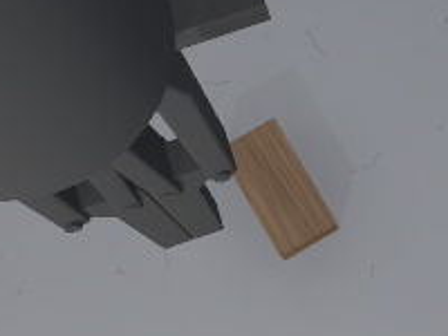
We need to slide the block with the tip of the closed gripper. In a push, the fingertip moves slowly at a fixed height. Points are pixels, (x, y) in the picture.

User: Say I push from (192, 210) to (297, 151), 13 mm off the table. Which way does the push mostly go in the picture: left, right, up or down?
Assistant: right

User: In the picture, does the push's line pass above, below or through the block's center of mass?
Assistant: Above it

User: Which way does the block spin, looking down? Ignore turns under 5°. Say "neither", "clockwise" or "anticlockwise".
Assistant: clockwise
